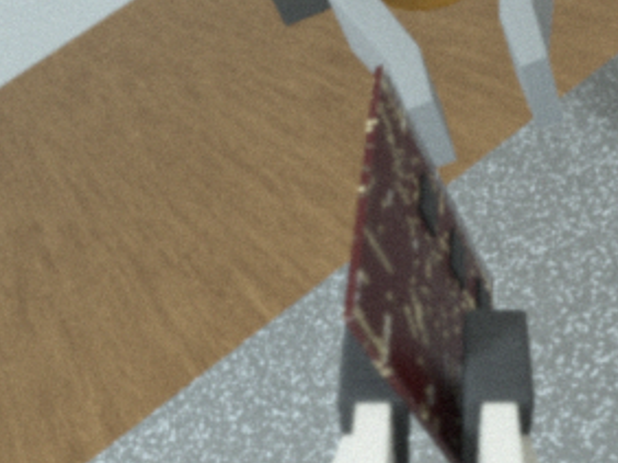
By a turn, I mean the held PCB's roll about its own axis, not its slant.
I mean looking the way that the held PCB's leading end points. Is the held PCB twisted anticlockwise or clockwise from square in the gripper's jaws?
anticlockwise
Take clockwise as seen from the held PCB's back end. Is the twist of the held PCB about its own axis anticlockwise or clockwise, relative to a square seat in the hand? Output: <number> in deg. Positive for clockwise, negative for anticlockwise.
-22
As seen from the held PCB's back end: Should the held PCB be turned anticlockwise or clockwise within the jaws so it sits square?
clockwise
